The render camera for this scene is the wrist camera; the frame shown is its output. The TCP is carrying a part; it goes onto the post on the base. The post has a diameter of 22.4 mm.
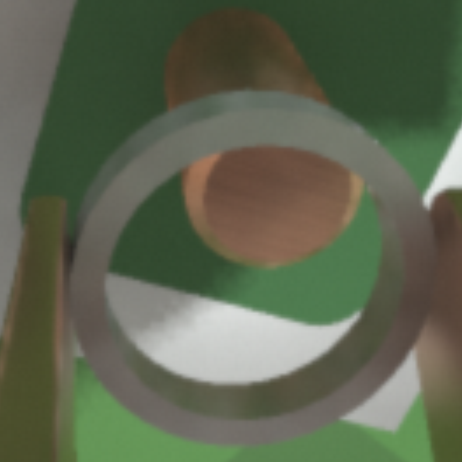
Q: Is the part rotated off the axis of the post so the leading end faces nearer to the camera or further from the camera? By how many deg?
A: 5° further
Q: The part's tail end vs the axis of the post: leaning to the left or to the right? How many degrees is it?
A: 4° right
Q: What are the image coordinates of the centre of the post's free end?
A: (277, 196)
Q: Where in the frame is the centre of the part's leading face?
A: (243, 263)
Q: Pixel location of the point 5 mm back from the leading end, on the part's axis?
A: (251, 282)
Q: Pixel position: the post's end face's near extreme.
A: (256, 130)
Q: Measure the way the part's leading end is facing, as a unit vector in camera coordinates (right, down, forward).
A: [-0.10, -0.45, 0.89]
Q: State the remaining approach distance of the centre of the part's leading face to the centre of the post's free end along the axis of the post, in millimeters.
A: 16 mm
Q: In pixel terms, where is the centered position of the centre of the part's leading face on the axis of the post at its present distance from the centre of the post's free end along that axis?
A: (301, 257)
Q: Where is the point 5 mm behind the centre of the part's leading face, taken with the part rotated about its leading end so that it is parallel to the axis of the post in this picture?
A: (250, 286)
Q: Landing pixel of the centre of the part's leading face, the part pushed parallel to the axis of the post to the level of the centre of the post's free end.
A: (226, 200)
